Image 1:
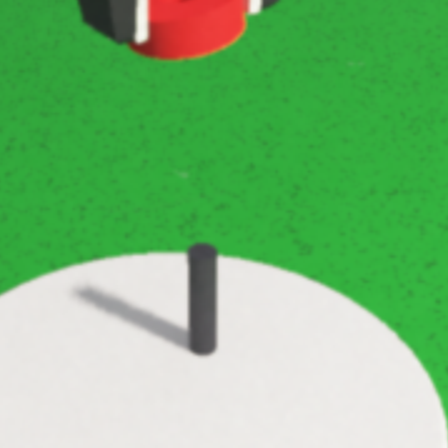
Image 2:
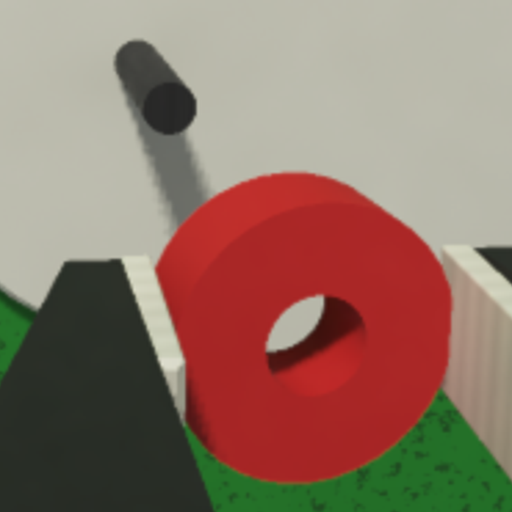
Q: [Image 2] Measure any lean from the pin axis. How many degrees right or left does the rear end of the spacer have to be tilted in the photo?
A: 7° left.

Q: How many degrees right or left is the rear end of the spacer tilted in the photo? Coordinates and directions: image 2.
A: 7° right.

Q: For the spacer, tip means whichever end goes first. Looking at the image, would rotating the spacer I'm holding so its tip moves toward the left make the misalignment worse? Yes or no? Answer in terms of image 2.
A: Yes

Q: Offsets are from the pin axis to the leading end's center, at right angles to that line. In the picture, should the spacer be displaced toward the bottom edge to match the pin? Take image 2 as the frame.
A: No
